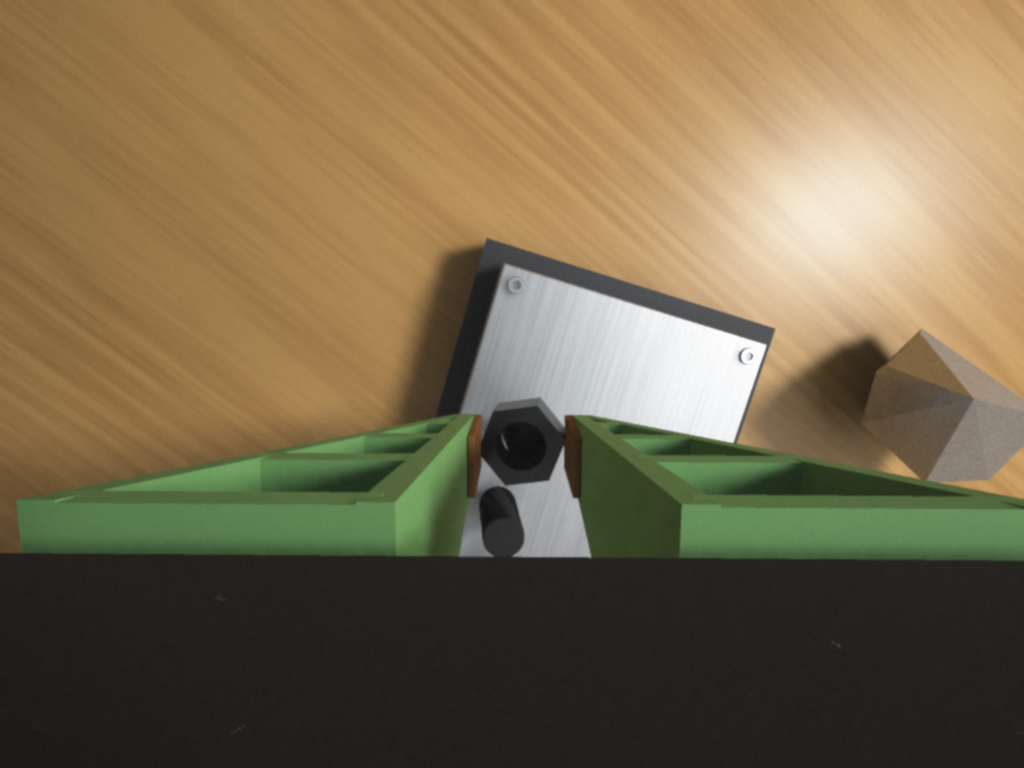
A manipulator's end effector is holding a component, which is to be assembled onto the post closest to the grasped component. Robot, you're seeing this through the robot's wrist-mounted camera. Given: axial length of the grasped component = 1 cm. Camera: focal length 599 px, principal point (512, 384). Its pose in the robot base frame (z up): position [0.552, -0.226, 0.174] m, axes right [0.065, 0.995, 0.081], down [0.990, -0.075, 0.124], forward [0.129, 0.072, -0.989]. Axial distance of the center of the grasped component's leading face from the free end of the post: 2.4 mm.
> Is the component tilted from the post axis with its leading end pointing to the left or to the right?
right

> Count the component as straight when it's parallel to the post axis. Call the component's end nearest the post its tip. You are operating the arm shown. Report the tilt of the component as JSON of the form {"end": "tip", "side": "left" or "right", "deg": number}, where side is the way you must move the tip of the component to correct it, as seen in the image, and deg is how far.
{"end": "tip", "side": "left", "deg": 11.4}

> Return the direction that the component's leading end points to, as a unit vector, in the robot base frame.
[-0.05, 0.20, -0.98]

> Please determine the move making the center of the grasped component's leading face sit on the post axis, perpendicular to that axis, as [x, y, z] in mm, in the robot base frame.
[4.7, 1.5, 0.0]

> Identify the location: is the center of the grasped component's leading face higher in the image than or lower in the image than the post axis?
higher

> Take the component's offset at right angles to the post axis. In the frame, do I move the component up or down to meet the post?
down

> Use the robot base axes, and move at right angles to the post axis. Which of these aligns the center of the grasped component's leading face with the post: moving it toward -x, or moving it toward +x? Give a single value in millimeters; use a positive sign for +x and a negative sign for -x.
+4.7

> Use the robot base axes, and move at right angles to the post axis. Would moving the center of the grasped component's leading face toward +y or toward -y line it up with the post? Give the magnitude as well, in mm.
1.5 mm +y

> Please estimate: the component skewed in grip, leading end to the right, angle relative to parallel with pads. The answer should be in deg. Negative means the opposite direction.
+6.4

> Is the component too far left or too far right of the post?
left

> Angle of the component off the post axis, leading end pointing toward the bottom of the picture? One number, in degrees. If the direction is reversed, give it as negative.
-3.6

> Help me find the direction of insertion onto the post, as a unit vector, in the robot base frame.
[0.00, 0.00, -1.00]

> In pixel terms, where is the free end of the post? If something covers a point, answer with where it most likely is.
(530, 450)

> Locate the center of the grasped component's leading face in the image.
(525, 435)

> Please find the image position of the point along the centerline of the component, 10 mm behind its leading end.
(521, 446)

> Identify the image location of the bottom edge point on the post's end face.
(530, 471)

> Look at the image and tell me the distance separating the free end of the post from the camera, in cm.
16.1 cm

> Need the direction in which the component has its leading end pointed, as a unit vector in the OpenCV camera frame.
[0.12, -0.19, 0.98]

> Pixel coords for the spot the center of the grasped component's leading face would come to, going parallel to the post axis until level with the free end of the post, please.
(524, 433)

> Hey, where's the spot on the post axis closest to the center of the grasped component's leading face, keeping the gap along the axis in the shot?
(531, 452)

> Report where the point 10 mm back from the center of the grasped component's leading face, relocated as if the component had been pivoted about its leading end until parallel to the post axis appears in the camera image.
(529, 443)
